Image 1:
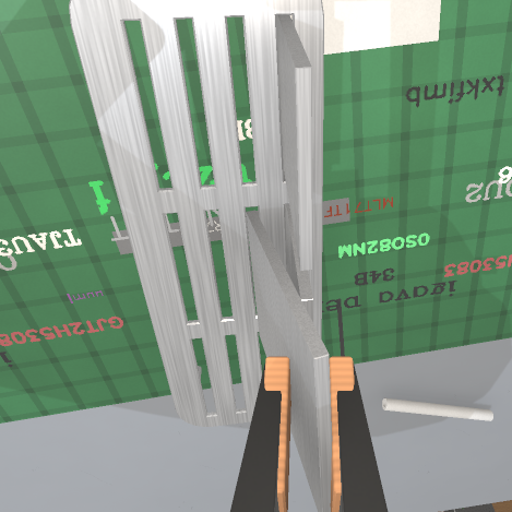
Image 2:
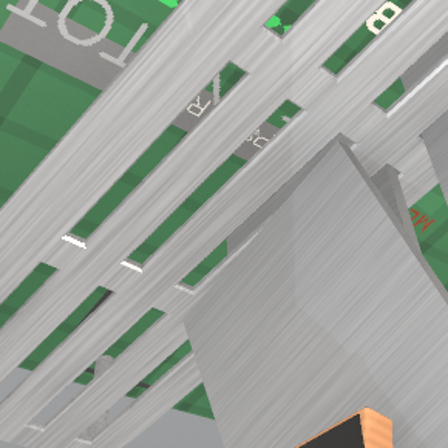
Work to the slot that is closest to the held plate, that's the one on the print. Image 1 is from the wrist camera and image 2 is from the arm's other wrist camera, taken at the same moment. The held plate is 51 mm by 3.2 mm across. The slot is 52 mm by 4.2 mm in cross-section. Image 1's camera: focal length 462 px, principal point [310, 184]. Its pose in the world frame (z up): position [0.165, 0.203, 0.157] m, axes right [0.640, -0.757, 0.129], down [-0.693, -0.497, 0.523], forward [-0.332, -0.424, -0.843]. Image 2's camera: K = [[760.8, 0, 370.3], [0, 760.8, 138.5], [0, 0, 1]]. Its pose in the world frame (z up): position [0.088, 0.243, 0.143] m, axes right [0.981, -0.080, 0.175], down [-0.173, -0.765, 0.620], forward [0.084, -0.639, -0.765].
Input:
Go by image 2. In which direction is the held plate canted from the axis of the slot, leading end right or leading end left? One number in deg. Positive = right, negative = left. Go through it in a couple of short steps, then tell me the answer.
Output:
Leading end at [263, 235]
30 mm back along its center line: [317, 350]
If it were straight, that would be at [274, 361]
The difference has a component of 44.2 px right
At about 5.84 px/mm, that's 44.2 / 5.84 = 7.6 mm
Its back end leans asin(7.6 / 30) = 15° that way, so its leading end points left
=> -15
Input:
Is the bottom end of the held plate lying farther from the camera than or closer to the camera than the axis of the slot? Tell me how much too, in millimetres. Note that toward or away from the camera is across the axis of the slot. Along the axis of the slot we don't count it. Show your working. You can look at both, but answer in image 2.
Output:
Image 2: leading end at [263, 235], slot at [261, 219]
Image 1: leading end at [257, 275], slot at [257, 266]
Let g be the gap along the axis, d the offset away from image 2's camera, and s the offset to the right in image 2
s ≈ 0.0 mm
In image 2 it looks 3.3 mm out along the axis: 0.7 g + 0.71 d = 3.3
In image 1 it looks -0.1 mm across the axis (right is positive): 0.71 d + 0.71 s = -0.1
Solving: g = 4.9 mm, d = -0.1 mm
=> 0.1 mm closer
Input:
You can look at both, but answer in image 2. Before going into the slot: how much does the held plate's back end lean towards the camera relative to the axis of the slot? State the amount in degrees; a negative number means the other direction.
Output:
0
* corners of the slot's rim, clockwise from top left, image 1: [245, 208], [258, 207], [266, 316], [256, 317]
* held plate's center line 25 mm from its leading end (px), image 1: [274, 318]
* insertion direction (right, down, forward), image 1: [-0.13, -0.52, 0.84]
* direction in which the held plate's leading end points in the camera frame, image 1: [-0.31, -0.35, 0.89]
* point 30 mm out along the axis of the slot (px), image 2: [272, 338]
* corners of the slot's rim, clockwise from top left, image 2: [177, 286], [339, 135], [355, 145], [193, 293]
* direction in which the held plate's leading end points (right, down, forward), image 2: [-0.42, -0.58, 0.70]
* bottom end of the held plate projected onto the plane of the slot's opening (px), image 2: [261, 219]
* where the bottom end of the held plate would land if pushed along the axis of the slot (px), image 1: [256, 266]
